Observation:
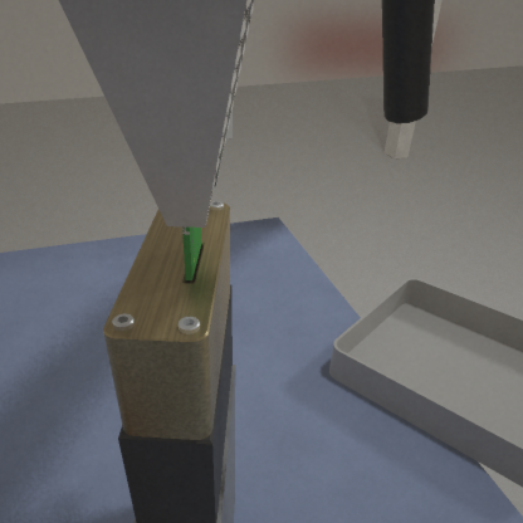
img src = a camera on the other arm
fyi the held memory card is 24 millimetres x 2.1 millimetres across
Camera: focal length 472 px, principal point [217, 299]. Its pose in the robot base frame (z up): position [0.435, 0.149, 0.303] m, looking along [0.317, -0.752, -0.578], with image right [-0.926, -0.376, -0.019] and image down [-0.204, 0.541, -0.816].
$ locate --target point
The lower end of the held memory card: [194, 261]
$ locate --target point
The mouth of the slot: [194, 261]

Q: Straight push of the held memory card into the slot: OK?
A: Yes. It's lined up and straight, so guide it straight in.
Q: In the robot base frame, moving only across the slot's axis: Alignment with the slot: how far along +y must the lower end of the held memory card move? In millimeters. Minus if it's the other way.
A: 0.1
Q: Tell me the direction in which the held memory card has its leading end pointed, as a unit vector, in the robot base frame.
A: [0.00, 0.00, -1.00]
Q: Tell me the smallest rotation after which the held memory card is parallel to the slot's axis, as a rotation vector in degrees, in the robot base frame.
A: [0, 0, 0]
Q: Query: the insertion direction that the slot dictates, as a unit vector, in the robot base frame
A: [0.00, 0.00, -1.00]
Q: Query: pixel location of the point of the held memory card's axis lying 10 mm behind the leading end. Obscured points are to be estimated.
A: [192, 234]
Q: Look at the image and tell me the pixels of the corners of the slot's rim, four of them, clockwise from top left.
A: [194, 243], [203, 243], [193, 282], [183, 282]
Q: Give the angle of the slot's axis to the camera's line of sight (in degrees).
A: 59
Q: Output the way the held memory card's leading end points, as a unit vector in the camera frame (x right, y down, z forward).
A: [0.01, 0.82, 0.58]
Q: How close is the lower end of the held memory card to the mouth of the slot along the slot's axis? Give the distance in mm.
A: 0.2 mm
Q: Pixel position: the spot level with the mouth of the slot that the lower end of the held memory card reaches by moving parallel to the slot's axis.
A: [194, 261]
